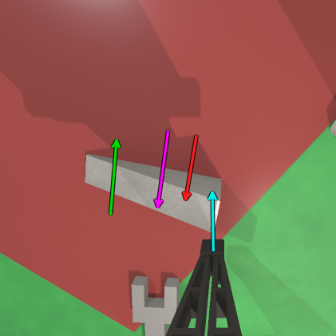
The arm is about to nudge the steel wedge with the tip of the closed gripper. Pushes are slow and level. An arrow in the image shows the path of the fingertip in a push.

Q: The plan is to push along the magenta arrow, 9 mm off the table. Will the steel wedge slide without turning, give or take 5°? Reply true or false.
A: false
